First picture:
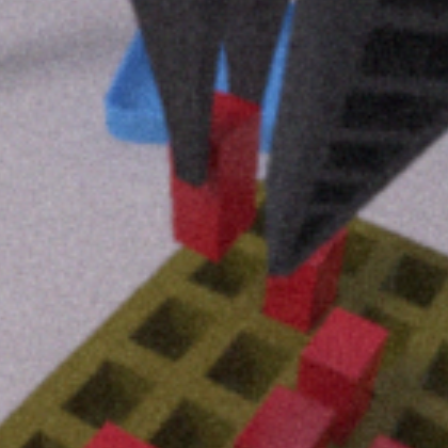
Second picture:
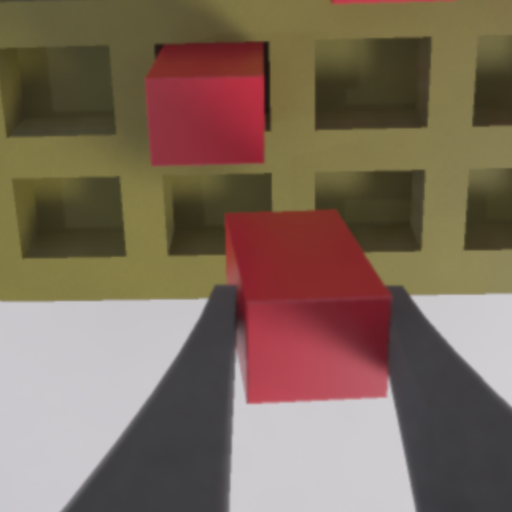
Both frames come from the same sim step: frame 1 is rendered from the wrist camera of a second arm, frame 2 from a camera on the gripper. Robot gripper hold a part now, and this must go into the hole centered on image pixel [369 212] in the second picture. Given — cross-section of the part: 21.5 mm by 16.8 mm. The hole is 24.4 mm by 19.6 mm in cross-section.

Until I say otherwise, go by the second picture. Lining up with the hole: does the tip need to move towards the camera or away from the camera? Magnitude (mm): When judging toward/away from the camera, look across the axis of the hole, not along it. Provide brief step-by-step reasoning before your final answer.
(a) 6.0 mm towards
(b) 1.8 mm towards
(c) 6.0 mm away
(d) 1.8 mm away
The second picture: tip at (280, 251), hole at (369, 212)
The first picture: tip at (214, 231), hole at (172, 327)
Let g be the gap along the axis, d the offset away from the second picture's camera, and s the offset to the right in the second picture
s ≈ -19.7 mm
In the second picture it looks 2.1 mm out along the axis: 0.36 g + 0.92 d + 0.12 s = 2.1
In the first picture it looks 30.0 mm out along the axis: 0.69 g + 0.32 d - 0.65 s = 30.0
Solving: g = 27.7 mm, d = -6.0 mm
=> c
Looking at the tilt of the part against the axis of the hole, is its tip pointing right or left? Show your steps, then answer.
Tip at (280, 251)
30 mm back along its center line: (302, 310)
If it were straight, that would be at (283, 321)
The difference has a component of 20.6 px right
At about 6.05 px/mm, that's 20.6 / 6.05 = 3.4 mm
Its tail end leans asin(3.4 / 30) = 7° that way, so its tip points left
=> Left
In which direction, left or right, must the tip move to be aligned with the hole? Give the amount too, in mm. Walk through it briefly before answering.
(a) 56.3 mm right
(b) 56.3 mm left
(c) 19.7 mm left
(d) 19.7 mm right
Tip at (280, 251), hole at (369, 212)
Gap along the axis ≈ 27.7 mm
Pushed straight in, it lands at (278, 204)
Its miss has a component of 87.9 px left
Scale that way ≈ 4.47 px/mm
Offset = 87.9 / 4.47 = 19.7 mm
=> d
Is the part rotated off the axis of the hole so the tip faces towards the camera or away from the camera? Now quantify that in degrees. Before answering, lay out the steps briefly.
If it were straight, the part would be seen about 23° from end-on
It's seen about 20° from end-on
Its tail end leans 23 - 20 = 3° towards the camera, so its tip points away from the camera
=> Away, 3°
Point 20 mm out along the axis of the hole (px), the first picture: (171, 283)
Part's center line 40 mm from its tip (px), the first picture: (215, 131)
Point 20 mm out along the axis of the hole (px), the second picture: (379, 246)
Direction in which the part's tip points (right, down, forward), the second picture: [-0.08, -0.31, 0.95]
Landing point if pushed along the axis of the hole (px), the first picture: (212, 294)
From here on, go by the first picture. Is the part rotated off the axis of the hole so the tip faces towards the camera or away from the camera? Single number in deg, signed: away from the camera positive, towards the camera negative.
+7
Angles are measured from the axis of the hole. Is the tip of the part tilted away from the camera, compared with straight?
Yes
